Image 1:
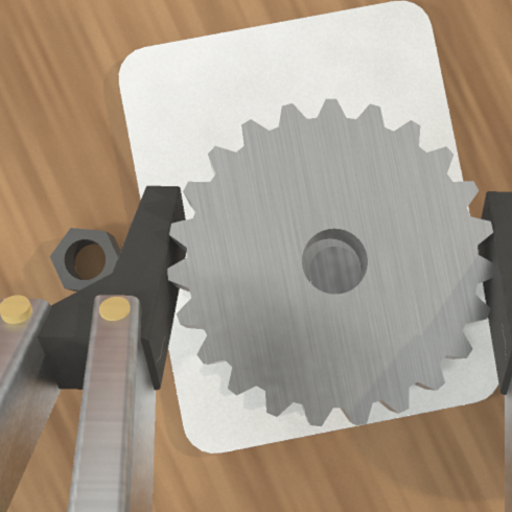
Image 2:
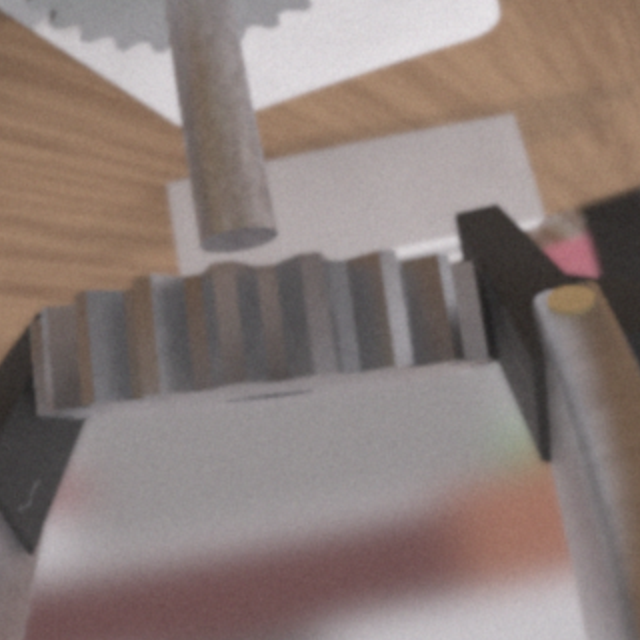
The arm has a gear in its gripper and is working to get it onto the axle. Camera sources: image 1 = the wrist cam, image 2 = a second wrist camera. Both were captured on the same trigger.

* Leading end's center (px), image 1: [330, 269]
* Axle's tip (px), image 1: [335, 272]
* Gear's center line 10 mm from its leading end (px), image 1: [334, 261]
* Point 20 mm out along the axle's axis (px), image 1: [335, 258]
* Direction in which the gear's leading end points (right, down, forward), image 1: [-0.09, 0.05, 0.99]
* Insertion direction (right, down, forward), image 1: [-0.02, 0.04, 1.00]
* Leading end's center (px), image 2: [258, 311]
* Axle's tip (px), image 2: [239, 240]
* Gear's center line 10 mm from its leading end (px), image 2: [268, 391]
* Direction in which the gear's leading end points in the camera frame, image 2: [-0.13, -0.97, 0.20]
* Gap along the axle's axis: 10 mm
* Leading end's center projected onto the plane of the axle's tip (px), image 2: [244, 237]
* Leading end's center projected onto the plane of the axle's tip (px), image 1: [330, 275]
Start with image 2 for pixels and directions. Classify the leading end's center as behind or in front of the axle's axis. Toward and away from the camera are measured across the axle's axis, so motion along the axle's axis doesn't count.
In front
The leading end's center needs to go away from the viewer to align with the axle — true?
Yes
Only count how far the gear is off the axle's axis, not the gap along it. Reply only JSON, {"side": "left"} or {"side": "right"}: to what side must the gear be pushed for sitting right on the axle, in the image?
{"side": "left"}
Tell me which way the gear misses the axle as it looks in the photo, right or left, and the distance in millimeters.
Right, 1 millimeter
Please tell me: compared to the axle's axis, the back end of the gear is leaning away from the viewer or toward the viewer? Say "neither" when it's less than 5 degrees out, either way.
neither
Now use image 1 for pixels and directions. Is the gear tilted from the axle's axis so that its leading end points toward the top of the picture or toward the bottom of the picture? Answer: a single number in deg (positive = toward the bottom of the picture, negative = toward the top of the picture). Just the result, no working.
0
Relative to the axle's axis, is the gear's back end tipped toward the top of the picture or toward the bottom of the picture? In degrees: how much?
0 degrees
